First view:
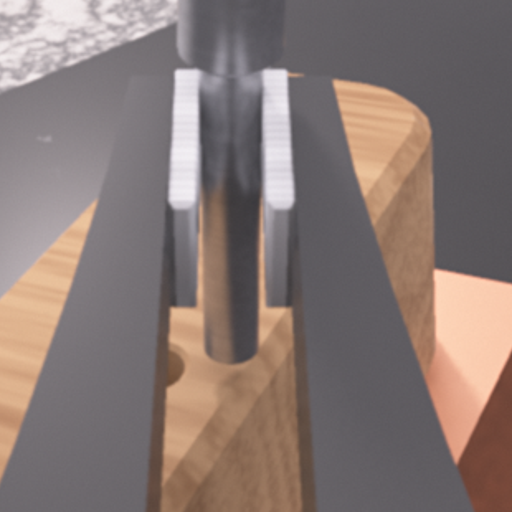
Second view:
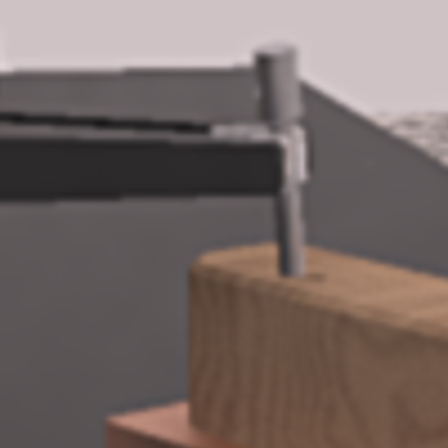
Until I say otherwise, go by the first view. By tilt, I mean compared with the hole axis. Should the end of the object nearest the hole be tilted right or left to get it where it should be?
right

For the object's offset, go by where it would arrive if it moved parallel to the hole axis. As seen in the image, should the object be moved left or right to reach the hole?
Left

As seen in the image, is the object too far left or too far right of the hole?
Too far right

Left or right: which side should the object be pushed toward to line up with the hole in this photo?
left

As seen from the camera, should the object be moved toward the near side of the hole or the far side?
far

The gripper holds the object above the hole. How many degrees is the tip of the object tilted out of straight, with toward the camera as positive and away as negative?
-4°

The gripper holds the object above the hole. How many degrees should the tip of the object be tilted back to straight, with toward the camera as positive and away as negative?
+4°
